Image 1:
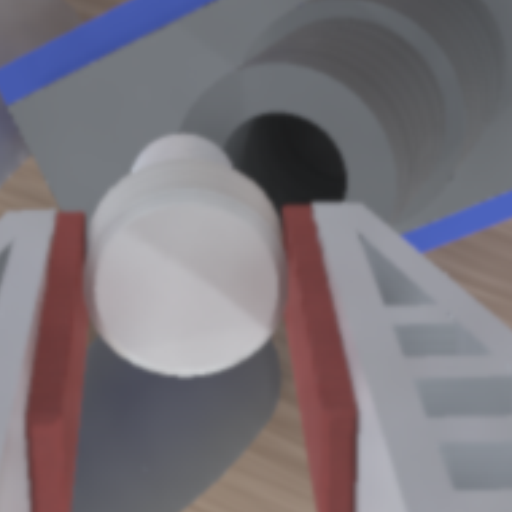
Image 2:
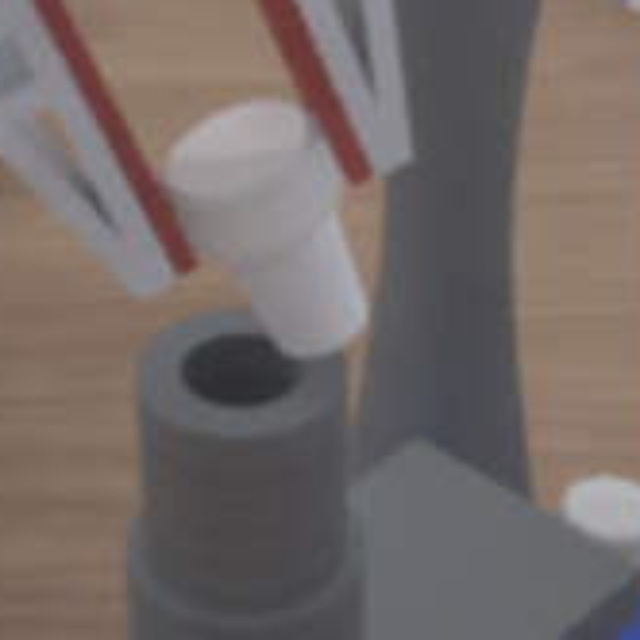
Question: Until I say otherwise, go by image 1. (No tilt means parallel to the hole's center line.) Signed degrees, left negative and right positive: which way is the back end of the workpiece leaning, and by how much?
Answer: +21°
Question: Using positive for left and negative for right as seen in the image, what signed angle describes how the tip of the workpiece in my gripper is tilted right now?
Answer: 21°
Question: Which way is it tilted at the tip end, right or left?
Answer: left
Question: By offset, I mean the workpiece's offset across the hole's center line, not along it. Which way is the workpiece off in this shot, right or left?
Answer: It's off to the left.
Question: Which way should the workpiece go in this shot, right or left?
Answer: It should go right.
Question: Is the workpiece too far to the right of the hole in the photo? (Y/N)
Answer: N
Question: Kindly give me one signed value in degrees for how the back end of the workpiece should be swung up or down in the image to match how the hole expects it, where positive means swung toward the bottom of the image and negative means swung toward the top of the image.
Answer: -4°
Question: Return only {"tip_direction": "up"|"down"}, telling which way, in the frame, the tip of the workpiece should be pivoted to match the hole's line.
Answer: {"tip_direction": "down"}
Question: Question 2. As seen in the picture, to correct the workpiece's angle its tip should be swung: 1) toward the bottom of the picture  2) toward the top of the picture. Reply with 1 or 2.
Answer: 1
